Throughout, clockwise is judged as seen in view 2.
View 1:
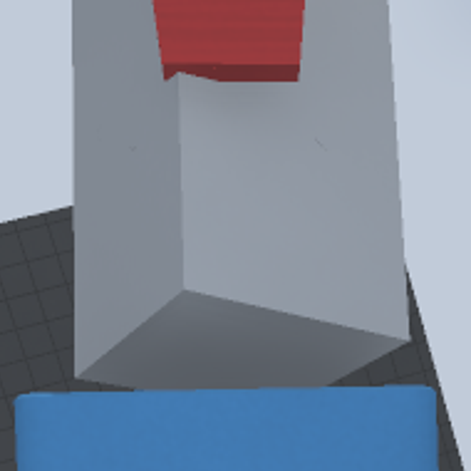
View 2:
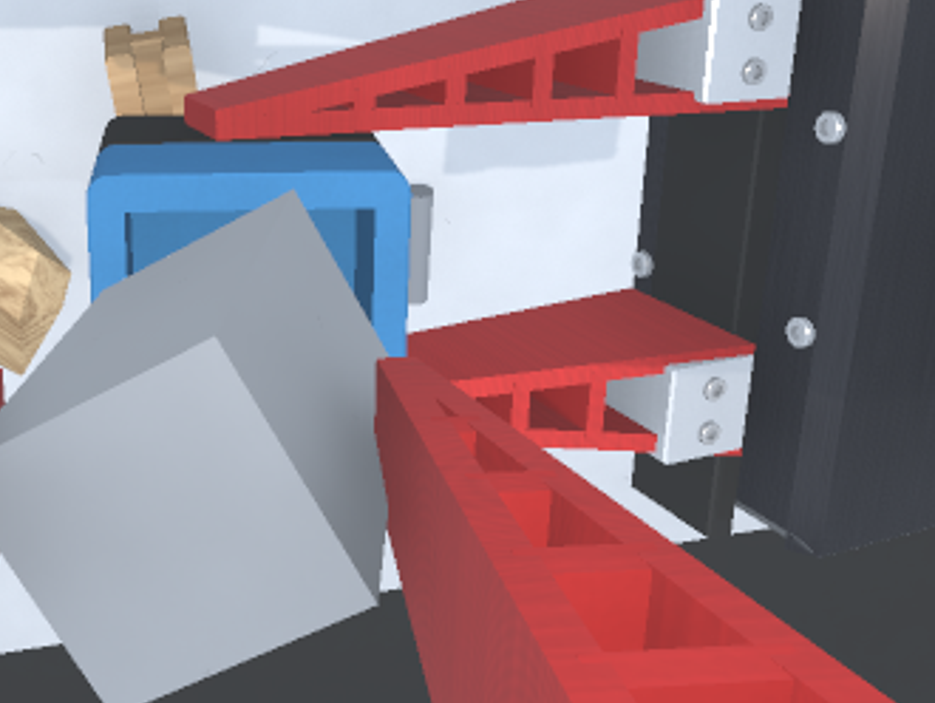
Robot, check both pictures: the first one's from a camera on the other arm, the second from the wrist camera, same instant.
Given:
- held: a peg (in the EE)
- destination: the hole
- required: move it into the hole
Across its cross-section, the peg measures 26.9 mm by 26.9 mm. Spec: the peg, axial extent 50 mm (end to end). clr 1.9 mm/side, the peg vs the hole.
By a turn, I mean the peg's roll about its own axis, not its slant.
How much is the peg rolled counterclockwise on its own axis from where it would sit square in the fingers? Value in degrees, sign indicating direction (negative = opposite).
29.9

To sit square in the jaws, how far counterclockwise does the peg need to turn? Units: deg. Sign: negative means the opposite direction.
-29.9
